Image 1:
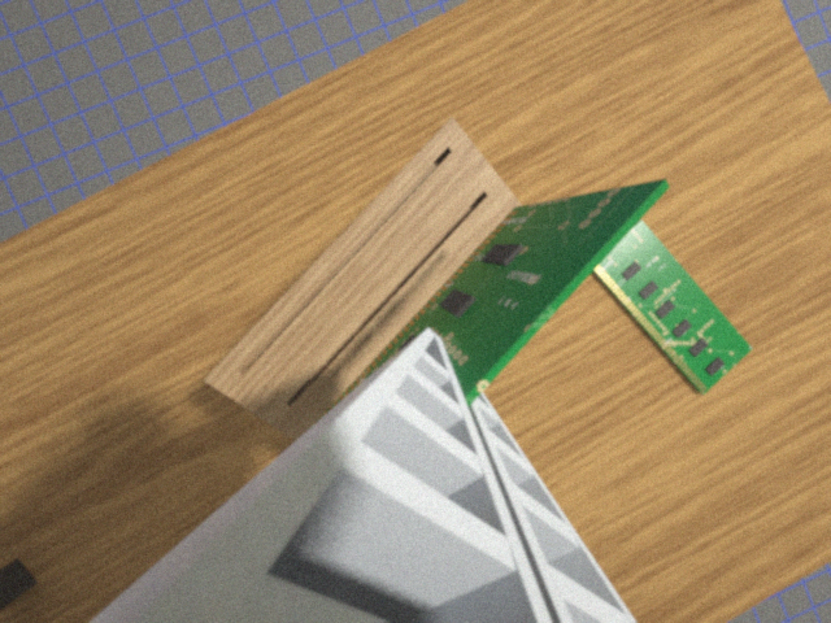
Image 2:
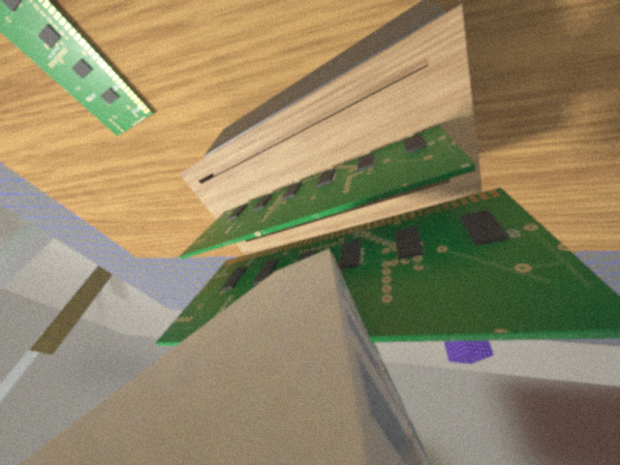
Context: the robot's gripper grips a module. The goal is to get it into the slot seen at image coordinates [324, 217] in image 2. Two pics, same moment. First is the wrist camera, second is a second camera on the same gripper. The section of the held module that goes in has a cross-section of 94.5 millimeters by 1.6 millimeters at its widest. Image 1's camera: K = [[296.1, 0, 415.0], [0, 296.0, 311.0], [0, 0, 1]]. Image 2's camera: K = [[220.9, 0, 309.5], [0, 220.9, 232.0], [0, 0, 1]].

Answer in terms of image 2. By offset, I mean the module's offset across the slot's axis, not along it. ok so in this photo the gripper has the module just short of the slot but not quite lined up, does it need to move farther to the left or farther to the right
farther to the left

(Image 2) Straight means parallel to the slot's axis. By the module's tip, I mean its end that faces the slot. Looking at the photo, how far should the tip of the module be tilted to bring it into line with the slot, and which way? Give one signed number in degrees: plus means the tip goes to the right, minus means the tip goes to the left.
-2°

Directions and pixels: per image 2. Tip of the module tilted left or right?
Right

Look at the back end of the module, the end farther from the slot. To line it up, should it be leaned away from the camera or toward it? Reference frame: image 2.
Away

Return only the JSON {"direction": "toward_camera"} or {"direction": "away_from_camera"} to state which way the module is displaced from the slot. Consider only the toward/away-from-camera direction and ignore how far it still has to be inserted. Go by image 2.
{"direction": "toward_camera"}

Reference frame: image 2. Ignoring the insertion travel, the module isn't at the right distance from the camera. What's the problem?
It's too close to the camera.
